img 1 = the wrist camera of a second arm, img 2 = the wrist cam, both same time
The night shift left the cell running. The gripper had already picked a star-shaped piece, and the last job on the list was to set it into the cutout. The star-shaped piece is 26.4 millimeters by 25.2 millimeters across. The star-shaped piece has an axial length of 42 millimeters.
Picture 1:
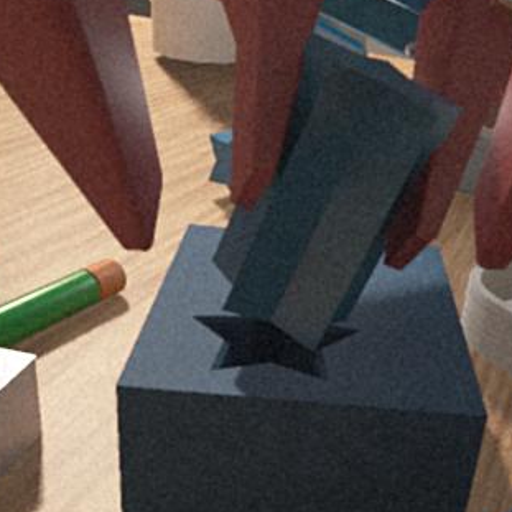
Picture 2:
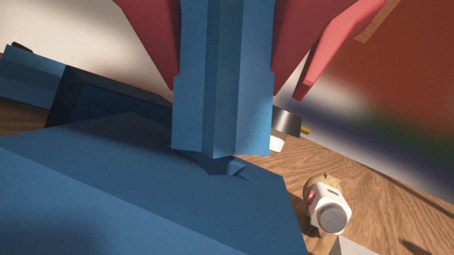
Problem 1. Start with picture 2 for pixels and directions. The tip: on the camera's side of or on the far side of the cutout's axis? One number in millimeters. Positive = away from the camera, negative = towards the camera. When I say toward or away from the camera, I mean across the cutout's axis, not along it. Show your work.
Picture 2: tip at (221, 149), cutout at (215, 161)
Picture 1: tip at (276, 301), cutout at (274, 336)
Let g be the gap along the axis, d the offset away from picture 2's camera, and s the offset to the right in picture 2
s ≈ 0.1 mm
In picture 2 it looks 3.8 mm out along the axis: 0.97 g + 0.23 d = 3.8
In picture 1 it looks 6.1 mm out along the axis: 0.87 g - 0.49 d + 0.01 s = 6.1
Solving: g = 4.8 mm, d = -3.9 mm
=> -3.9

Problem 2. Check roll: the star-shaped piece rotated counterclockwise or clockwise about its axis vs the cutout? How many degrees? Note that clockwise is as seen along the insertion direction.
Clockwise, 4°
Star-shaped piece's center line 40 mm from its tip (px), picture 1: (380, 88)
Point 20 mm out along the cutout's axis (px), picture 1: (281, 228)
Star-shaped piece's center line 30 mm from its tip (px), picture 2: (227, 39)
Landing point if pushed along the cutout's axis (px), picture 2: (215, 164)
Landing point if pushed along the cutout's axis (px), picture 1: (274, 325)
